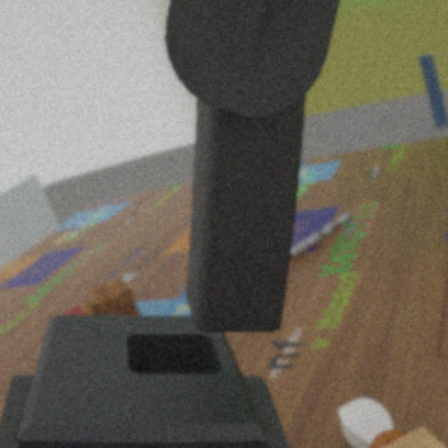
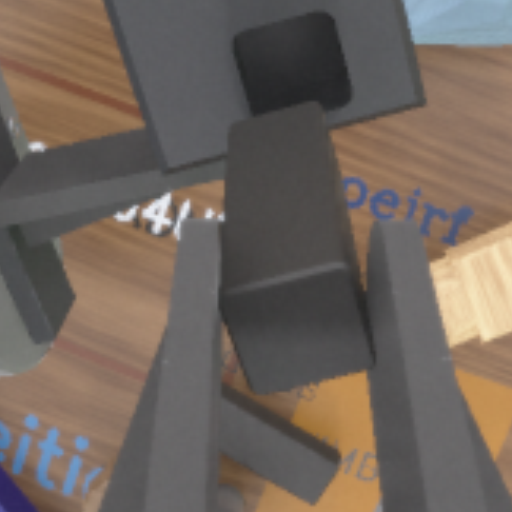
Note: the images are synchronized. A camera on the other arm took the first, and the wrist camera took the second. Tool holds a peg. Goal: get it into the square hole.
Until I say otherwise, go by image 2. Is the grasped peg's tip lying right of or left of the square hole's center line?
left
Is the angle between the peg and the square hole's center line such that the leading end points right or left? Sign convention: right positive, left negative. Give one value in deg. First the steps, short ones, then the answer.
Leading end at (286, 153)
50 mm back along its center line: (297, 320)
If it were straight, that would be at (309, 316)
The difference has a component of 12.0 px left
At about 8.36 px/mm, that's 12.0 / 8.36 = 1.4 mm
Its back end leans asin(1.4 / 50) = 2° that way, so its leading end points right
=> 2
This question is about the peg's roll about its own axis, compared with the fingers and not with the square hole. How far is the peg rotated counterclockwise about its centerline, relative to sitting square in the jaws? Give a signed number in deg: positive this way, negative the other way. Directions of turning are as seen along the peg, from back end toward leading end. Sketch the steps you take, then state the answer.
Across its leading end, its midline runs from (243, 164) to (329, 141)
Square in the fingers, that would run from (241, 153) to (330, 153)
So it's rolled about 17° counterclockwise
=> 17
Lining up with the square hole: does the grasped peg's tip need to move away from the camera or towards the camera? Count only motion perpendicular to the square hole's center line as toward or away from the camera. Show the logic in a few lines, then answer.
Image 2: leading end at (286, 153), square hole at (293, 70)
Image 1: leading end at (231, 314), square hole at (172, 352)
Let g be the gap along the axis, d the offset away from image 2's camera, and s the offset to the right in image 2
s ≈ -3.5 mm
In image 2 it looks 13.4 mm out along the axis: 0.31 g + 0.95 d + 0.03 s = 13.4
In image 1 it looks 7.9 mm out along the axis: 0.9 g + 0.01 d + 0.44 s = 7.9
Solving: g = 10.4 mm, d = 10.8 mm
=> towards
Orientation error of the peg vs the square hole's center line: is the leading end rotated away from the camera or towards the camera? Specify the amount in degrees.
0°
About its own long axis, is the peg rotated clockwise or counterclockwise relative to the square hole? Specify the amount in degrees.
counterclockwise, 1°
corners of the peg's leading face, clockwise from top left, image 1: (187, 298), (259, 299), (279, 331), (198, 331)
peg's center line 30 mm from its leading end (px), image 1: (245, 156)
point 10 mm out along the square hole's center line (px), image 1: (175, 307)
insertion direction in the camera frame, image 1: [-0.01, 0.92, 0.39]
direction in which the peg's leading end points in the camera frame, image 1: [-0.01, 0.91, 0.42]
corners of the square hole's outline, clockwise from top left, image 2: (227, 35), (331, 6), (356, 104), (256, 130)
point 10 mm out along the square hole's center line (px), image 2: (296, 88)
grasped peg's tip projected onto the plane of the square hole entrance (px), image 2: (282, 130)
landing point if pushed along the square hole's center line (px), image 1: (226, 363)
